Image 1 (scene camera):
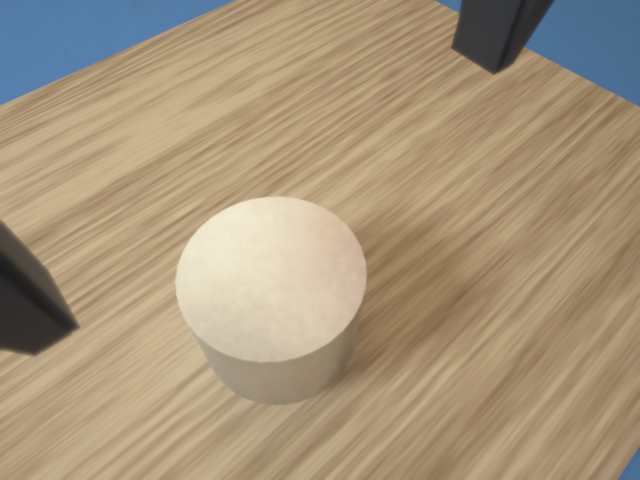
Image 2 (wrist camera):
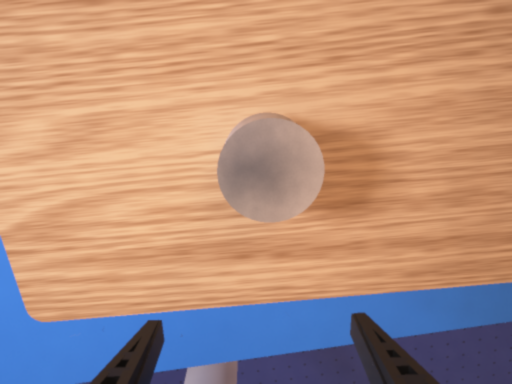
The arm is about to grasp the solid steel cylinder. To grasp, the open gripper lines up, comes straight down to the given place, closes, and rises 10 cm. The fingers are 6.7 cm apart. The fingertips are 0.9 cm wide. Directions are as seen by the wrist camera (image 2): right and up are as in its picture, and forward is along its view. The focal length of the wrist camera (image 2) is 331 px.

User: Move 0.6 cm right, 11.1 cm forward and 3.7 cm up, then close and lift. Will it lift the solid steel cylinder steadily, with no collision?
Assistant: No.

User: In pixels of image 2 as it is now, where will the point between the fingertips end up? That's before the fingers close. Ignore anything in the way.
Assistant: (265, 208)

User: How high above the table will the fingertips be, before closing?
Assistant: 1.6 cm
